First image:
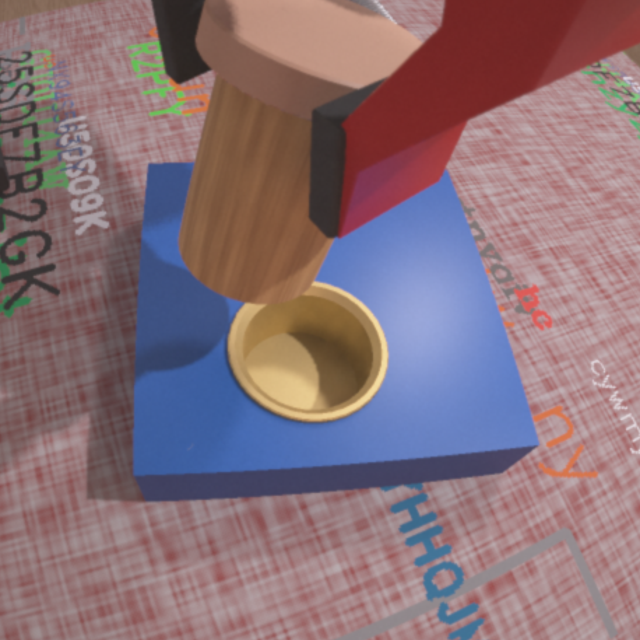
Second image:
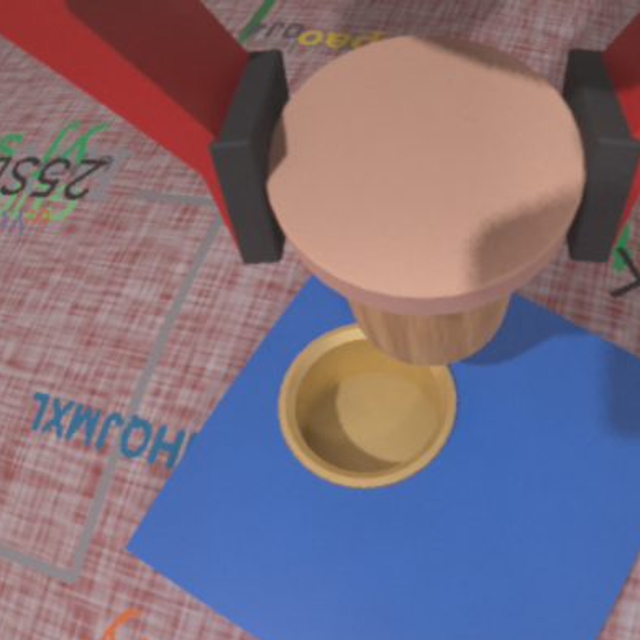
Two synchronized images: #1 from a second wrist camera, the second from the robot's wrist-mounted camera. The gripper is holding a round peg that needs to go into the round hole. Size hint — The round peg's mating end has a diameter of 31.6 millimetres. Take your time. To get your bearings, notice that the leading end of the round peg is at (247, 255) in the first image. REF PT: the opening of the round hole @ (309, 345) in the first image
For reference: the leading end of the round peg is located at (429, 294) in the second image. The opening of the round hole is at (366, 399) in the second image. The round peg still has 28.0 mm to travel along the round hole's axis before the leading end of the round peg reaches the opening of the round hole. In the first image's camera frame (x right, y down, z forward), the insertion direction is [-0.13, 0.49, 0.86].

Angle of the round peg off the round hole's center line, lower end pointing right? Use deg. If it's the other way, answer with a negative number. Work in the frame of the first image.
-9
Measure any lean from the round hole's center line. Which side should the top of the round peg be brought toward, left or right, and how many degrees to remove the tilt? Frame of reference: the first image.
Left, 9°
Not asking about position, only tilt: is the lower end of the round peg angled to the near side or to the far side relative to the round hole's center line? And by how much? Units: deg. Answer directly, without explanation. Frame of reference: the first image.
Near side, 8°
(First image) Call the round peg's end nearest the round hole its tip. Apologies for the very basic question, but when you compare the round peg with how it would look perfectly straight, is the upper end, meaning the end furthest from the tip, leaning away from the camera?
Yes
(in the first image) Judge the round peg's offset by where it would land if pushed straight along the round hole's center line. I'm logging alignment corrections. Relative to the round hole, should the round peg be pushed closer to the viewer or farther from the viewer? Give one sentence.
It should be pushed closer to the viewer.
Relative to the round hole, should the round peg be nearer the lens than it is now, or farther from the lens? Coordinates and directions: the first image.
Nearer
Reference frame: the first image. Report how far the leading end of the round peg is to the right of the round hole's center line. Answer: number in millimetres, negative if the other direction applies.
-18
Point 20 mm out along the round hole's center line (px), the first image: (322, 300)
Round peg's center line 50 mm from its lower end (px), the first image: (320, 52)
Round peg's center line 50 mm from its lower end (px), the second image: (425, 167)
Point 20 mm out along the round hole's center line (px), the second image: (357, 361)
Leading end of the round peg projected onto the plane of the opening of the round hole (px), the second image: (429, 355)
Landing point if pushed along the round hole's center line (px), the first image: (241, 323)
